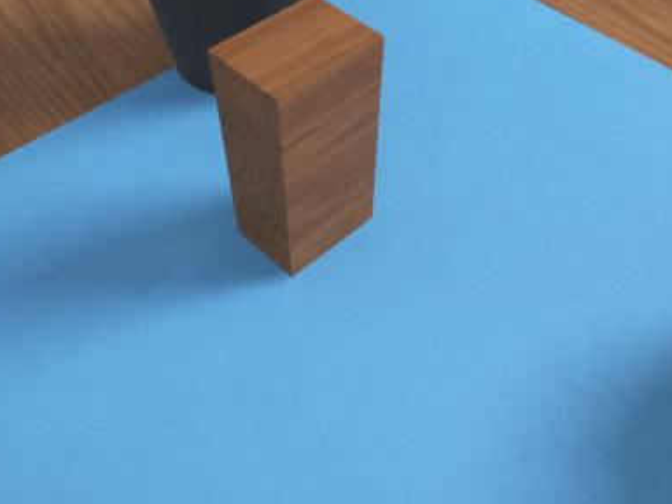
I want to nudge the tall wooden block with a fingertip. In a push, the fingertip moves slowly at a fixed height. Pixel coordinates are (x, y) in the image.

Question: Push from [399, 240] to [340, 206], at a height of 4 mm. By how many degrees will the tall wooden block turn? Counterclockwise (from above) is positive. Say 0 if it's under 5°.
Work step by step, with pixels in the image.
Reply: In the image, it goes mostly left.
The center of mass is at [302, 146]. Projected to the push's height, it's at [305, 216].
The push's line passes above the center of mass.
Pushing left, above the center of mass, turns it counterclockwise.
Answer: 15
